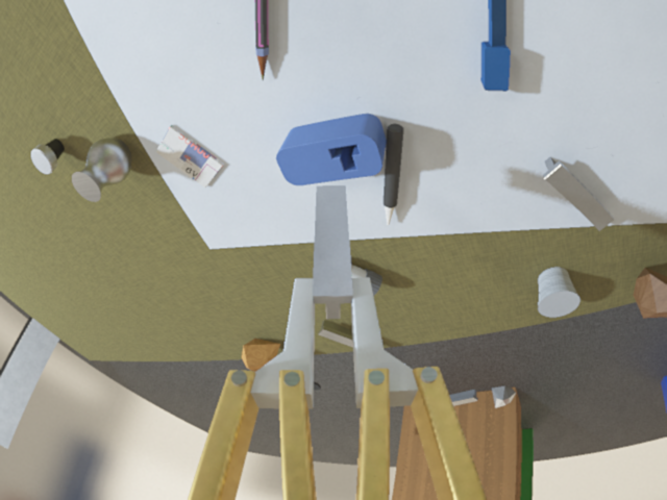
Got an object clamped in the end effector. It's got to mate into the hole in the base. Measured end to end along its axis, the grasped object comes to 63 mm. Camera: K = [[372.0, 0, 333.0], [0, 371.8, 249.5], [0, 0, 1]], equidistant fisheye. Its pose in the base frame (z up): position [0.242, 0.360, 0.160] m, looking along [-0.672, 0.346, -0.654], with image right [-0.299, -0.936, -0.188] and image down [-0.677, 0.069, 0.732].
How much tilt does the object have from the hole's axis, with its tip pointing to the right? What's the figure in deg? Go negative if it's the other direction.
-11

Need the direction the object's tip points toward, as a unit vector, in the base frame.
[0.00, 0.21, -0.98]

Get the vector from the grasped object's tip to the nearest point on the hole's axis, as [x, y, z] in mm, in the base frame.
[-0.2, -2.2, 0.0]

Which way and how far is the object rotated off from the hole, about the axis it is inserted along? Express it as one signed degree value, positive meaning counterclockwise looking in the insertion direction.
-17°

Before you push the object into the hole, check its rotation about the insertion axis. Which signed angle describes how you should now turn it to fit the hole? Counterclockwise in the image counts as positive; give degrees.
+17°

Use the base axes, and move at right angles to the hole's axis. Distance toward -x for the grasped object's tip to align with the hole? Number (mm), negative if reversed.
0.2

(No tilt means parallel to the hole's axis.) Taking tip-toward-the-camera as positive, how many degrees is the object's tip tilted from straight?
-6 degrees

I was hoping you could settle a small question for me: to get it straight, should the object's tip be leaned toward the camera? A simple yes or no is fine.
Yes

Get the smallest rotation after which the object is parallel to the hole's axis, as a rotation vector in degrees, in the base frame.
[-12, 0, 0]
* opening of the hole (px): [346, 159]
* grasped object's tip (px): [331, 196]
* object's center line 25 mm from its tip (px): [331, 233]
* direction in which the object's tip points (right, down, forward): [-0.01, -0.70, 0.71]
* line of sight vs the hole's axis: 35°
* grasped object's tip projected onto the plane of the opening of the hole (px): [342, 159]
